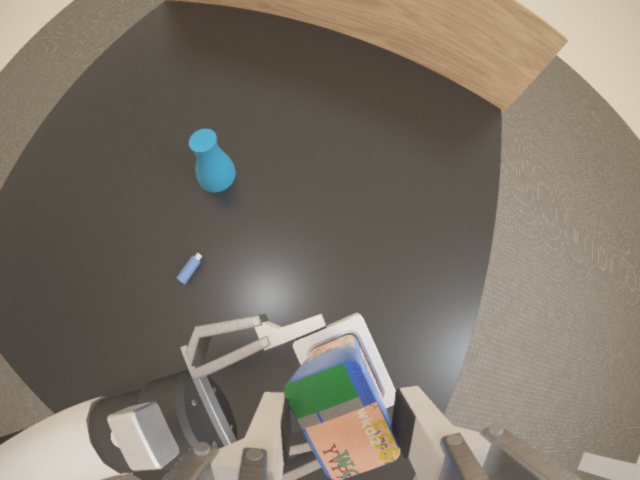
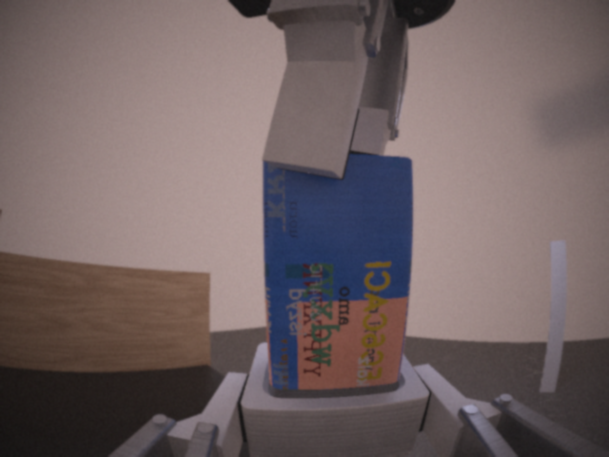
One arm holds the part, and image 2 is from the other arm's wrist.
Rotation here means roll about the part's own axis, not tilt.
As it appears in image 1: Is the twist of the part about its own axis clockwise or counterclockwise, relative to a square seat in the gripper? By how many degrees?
23° counterclockwise
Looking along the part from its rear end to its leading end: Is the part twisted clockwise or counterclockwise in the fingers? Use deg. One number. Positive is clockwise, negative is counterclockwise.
-23
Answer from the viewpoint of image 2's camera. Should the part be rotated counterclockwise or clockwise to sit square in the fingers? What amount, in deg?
23° clockwise
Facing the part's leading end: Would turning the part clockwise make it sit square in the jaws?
No
